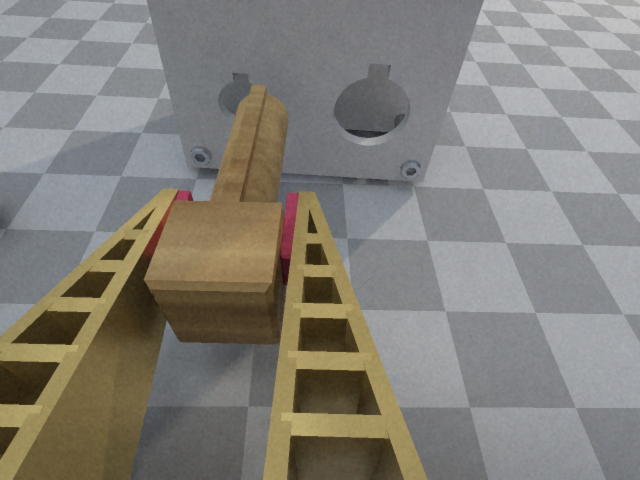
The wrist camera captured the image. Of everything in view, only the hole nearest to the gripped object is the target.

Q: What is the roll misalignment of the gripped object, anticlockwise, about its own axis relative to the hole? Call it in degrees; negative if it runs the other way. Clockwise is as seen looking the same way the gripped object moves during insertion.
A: 3
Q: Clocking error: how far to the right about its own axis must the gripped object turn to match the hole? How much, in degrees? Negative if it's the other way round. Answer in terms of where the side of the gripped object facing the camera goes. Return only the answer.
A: 3
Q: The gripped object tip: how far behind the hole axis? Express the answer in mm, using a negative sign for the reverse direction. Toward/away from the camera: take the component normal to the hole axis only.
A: -4.8
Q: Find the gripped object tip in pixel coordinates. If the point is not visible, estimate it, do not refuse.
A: (263, 115)
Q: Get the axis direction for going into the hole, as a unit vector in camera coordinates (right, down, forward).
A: [0.03, -0.76, 0.65]
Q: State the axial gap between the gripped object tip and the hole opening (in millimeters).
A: 9.3 mm
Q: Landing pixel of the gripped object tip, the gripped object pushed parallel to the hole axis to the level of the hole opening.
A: (267, 96)
